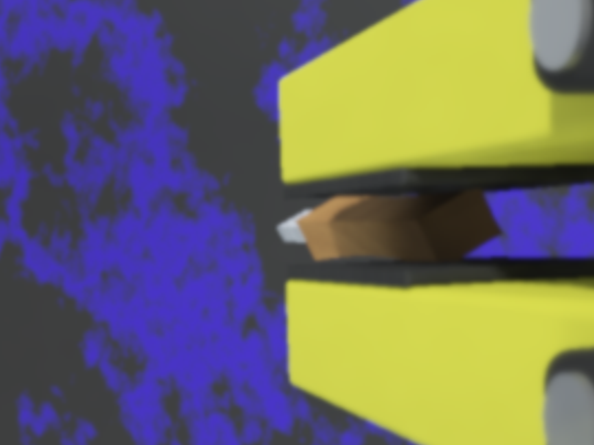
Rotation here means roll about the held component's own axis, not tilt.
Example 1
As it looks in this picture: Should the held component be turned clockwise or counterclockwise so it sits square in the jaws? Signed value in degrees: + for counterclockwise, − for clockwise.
-27
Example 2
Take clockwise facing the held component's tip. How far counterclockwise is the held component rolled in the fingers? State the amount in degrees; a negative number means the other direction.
-27
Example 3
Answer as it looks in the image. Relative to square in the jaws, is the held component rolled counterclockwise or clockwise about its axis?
Counterclockwise
